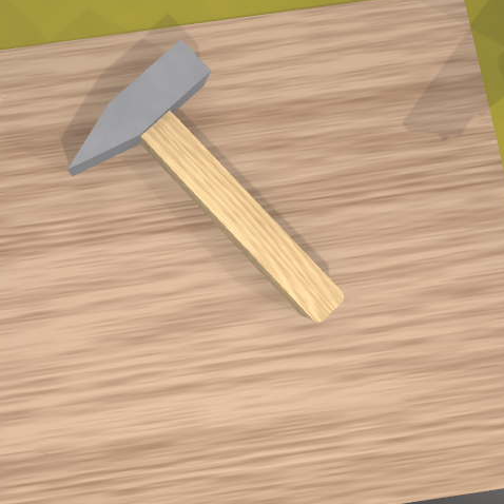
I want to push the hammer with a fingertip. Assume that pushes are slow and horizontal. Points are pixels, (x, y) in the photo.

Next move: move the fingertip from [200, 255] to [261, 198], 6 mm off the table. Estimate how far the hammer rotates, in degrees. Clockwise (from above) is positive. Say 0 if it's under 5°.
-24
